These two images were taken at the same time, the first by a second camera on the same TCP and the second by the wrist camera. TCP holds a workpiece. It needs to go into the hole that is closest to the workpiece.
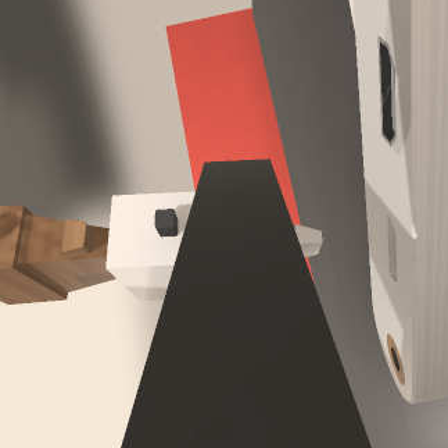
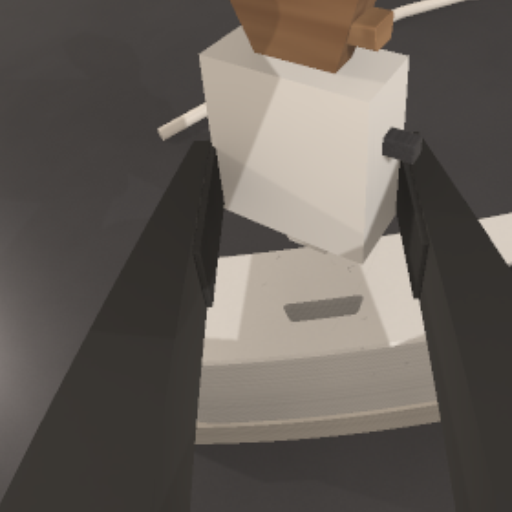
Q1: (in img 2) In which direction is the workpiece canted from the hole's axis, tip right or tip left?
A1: left
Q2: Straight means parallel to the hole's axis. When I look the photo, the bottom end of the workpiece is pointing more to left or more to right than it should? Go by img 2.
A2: left
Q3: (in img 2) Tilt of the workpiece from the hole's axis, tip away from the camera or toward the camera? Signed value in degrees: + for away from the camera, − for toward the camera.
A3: -2.4
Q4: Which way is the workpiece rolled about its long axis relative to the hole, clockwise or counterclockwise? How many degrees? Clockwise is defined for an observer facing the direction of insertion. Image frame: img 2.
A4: clockwise, 31.9°
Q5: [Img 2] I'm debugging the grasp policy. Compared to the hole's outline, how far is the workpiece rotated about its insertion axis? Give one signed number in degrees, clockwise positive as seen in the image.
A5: 31.9°
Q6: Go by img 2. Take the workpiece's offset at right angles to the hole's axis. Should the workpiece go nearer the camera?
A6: Yes
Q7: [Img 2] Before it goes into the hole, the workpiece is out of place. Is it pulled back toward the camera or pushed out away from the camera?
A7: Pushed out
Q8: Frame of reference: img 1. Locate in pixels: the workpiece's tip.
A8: (319,243)
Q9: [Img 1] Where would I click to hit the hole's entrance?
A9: (392,251)
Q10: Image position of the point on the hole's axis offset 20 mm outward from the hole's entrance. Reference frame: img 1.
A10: (277,275)
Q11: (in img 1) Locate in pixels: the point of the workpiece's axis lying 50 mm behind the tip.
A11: (42,257)
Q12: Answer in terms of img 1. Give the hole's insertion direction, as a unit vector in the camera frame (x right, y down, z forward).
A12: [0.98, -0.20, -0.01]
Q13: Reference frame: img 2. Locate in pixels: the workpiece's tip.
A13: (310,242)
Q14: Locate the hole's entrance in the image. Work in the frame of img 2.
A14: (323,309)
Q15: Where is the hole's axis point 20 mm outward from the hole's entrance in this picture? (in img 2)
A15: (302,237)
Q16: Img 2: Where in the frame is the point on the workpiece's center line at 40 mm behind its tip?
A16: (300,17)
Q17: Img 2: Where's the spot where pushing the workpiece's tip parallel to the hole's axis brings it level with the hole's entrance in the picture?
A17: (320,281)
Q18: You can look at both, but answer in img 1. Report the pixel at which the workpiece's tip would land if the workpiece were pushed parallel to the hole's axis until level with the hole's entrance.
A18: (380,230)
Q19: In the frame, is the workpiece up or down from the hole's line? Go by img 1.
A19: It's up from the line in the frame.
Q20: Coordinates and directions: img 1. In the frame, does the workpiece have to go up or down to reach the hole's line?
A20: It has to go down in the frame.
